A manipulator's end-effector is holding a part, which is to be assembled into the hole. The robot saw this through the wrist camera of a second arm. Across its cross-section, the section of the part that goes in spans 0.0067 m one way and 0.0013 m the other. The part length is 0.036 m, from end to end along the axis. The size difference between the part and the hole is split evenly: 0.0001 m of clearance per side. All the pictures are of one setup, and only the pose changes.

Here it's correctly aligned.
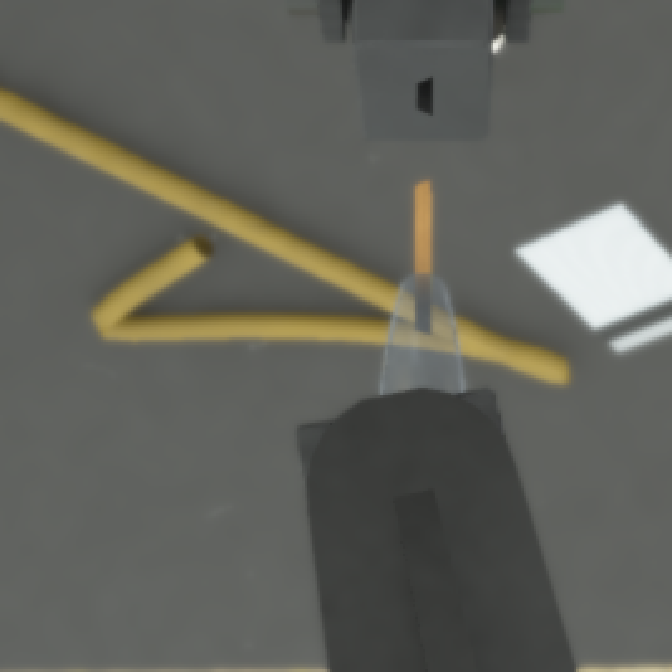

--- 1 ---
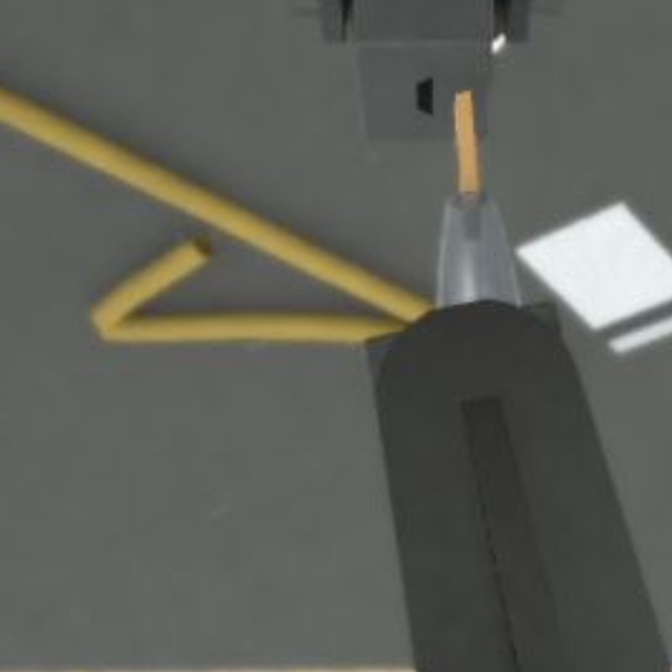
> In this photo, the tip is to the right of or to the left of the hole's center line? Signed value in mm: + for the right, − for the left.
3.3
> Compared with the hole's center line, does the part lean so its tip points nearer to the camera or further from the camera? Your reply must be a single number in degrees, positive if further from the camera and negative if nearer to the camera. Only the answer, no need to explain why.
-13
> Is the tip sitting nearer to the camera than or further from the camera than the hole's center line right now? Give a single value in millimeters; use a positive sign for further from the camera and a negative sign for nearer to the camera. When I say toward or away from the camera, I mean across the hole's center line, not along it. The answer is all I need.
-3.4
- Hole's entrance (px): [424, 96]
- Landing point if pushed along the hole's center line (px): [462, 77]
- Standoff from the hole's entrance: 2.3 mm

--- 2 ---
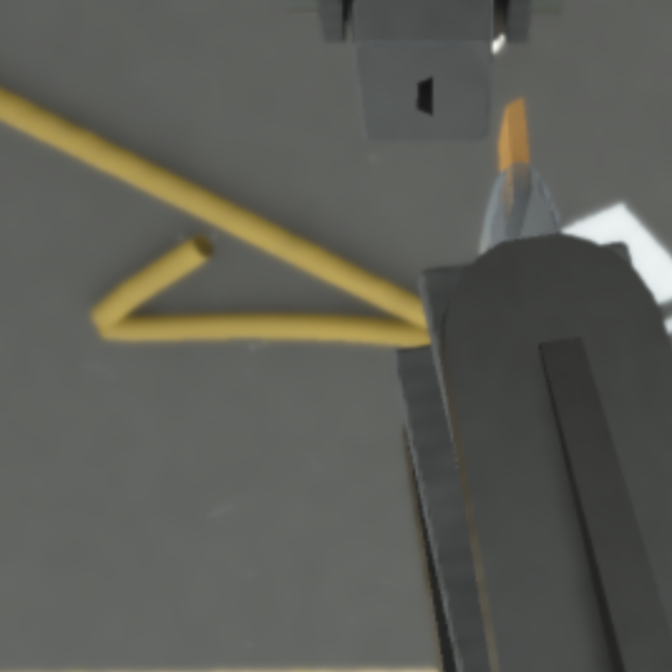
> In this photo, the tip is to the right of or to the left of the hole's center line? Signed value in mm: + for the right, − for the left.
7.5
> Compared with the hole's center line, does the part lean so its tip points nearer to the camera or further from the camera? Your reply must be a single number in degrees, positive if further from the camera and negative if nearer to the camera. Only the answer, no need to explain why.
21
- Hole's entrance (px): [424, 96]
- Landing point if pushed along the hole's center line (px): [508, 96]
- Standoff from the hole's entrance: 2.8 mm

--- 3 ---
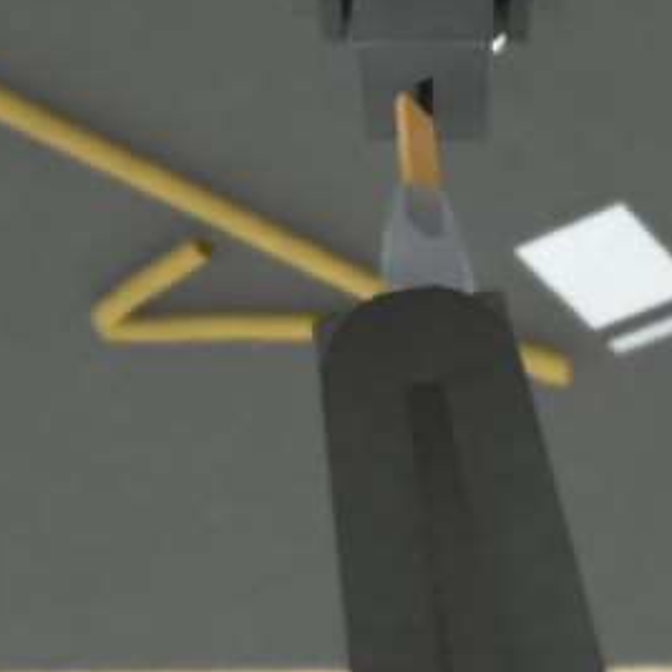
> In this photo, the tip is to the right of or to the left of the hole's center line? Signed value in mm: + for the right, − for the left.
-1.1
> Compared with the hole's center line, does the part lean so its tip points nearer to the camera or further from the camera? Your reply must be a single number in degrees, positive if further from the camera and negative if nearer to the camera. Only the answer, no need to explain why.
-1
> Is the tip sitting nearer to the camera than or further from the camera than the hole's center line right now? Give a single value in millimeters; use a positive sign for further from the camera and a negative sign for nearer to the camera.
1.4
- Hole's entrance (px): [424, 96]
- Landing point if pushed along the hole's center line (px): [411, 104]
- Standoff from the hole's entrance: 0.3 mm

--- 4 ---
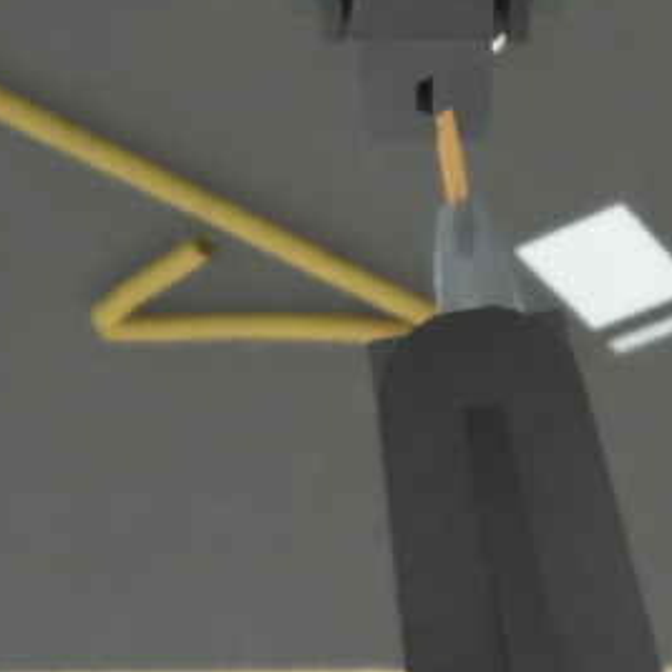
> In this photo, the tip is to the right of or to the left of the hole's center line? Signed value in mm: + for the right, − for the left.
1.8
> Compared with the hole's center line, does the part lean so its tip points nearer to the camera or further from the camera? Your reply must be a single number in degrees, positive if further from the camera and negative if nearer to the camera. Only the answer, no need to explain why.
1
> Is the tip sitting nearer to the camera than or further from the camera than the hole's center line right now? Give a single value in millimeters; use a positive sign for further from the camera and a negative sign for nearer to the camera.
0.1
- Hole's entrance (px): [424, 96]
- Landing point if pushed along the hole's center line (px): [444, 97]
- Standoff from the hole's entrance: 3.0 mm

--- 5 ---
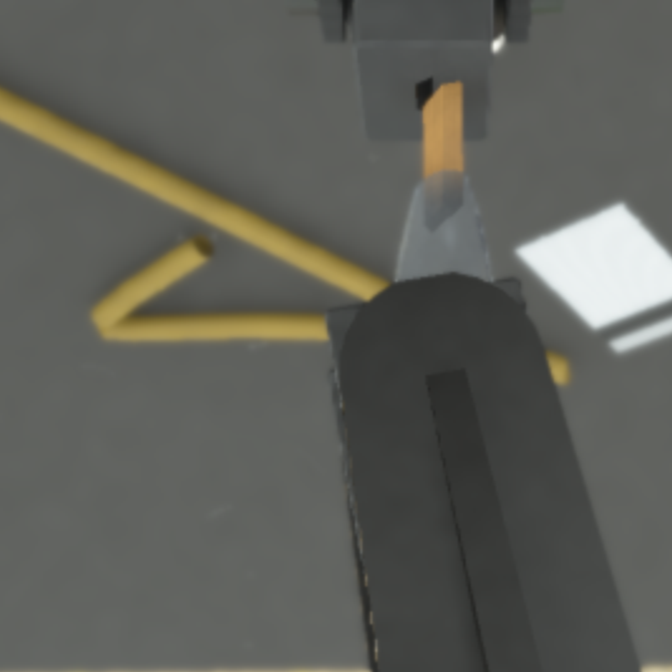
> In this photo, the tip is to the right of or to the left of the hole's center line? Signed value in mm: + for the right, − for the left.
1.4
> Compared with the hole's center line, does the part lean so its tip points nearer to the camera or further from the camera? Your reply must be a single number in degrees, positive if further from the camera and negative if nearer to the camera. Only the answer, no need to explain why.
0
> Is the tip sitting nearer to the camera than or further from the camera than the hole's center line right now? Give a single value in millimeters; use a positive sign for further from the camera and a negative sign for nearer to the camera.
-0.7
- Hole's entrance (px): [424, 96]
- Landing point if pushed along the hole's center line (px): [439, 93]
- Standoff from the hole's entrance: 0.3 mm

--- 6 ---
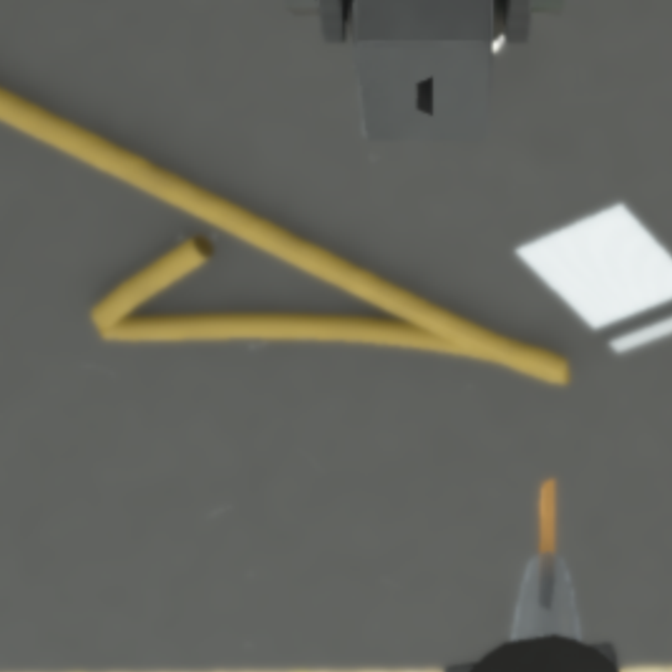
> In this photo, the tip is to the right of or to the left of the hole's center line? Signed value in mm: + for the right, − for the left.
11.4
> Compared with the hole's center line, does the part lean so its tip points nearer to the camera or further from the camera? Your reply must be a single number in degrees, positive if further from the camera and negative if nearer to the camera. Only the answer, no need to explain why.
16
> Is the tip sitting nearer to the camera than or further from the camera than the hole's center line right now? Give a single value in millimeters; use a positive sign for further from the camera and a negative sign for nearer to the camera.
33.0
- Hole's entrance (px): [424, 96]
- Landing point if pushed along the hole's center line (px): [541, 243]
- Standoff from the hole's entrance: 28.1 mm
